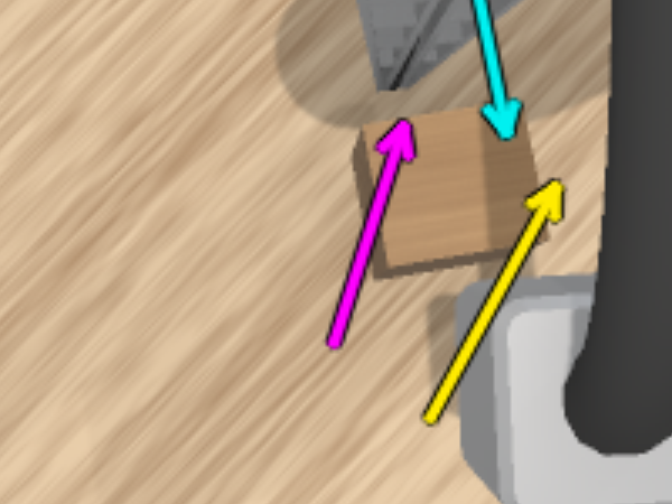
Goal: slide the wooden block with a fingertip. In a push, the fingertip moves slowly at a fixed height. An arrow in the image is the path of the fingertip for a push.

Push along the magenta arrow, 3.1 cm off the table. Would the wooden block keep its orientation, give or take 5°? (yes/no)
no
